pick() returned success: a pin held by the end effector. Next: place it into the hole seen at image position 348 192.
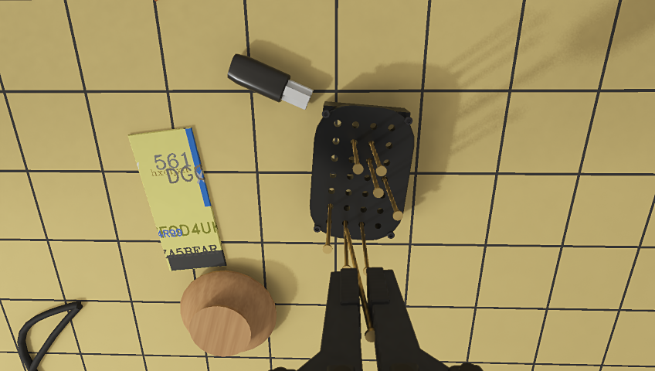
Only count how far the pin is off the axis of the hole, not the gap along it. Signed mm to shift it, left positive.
-2.2 mm
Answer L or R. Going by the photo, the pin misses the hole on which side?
L
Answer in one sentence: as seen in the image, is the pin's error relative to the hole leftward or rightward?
Its error is leftward.
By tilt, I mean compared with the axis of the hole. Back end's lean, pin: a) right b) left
a
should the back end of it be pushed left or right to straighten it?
left
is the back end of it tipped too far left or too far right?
right
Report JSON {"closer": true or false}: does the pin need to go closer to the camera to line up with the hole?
{"closer": true}
